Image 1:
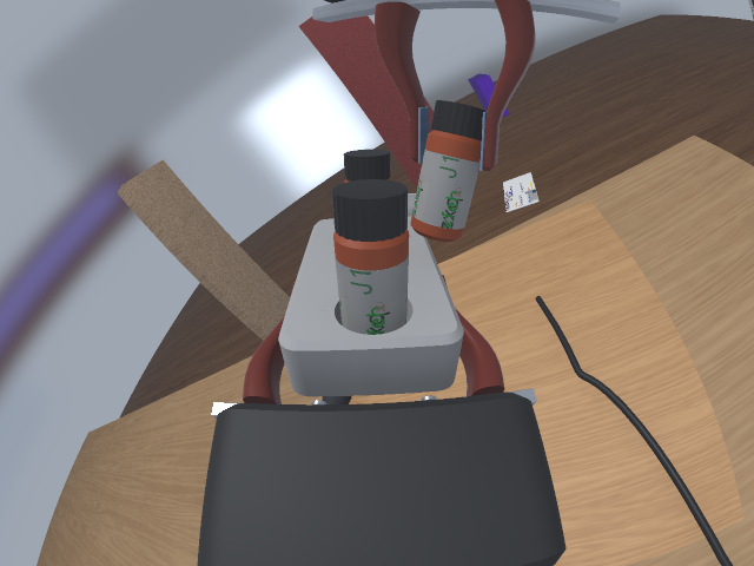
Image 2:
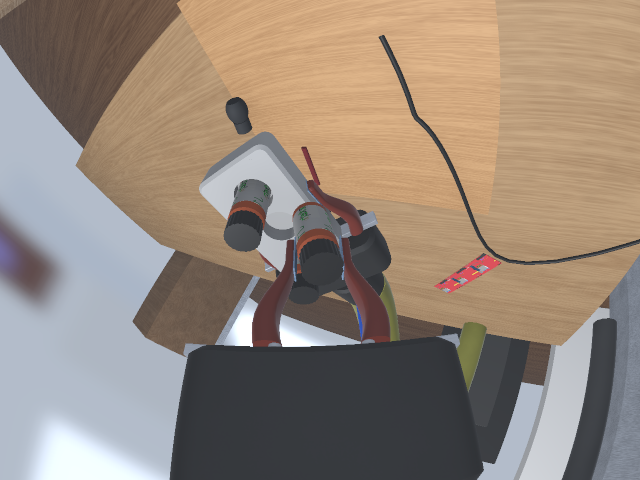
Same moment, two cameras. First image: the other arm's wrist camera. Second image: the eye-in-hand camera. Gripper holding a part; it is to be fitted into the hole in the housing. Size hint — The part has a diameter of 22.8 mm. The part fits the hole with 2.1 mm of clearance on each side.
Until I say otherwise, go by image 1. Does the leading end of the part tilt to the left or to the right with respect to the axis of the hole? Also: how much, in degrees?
10° left

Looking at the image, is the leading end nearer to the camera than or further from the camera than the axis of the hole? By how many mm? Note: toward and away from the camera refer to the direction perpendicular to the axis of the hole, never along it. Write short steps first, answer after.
Image 1: leading end at (435, 233), hole at (371, 264)
Image 2: leading end at (309, 216), hole at (280, 226)
Let g be the gap along the axis, d the offset away from image 1's camera, and s the offset to the right in image 1
s ≈ 27.2 mm
In image 1 it looks 12.5 mm out along the axis: 0.88 g + 0.48 d - 0.05 s = 12.5
In image 2 it looks -9.2 mm out along the axis: 0.65 g - 0.63 d - 0.43 s = -9.2
Solving: g = 11.5 mm, d = 7.9 mm
Answer: 7.9 mm further

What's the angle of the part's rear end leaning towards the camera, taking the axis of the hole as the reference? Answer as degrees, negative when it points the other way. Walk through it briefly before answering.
If it were straight, the part would be seen about 67° from end-on
It's seen about 73° from end-on
Its rear end leans 73 - 67 = 6° further from the camera, so its leading end points nearer to the camera
Answer: -6
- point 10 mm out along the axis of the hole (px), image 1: (370, 243)
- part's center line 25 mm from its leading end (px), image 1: (448, 176)
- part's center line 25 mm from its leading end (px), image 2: (314, 236)
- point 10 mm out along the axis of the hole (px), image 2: (279, 235)
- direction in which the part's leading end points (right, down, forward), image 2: [-0.15, -0.56, 0.82]
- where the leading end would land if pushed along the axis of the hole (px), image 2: (309, 205)
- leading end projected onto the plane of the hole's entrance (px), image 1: (433, 257)

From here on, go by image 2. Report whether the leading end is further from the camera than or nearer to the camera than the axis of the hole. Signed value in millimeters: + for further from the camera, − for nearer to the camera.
-20.5

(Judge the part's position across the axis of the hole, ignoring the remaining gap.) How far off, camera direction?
20.5 mm too close to the camera.

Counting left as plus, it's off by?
-19.5 mm

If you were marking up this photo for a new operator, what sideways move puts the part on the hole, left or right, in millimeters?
Left, 19.5 mm
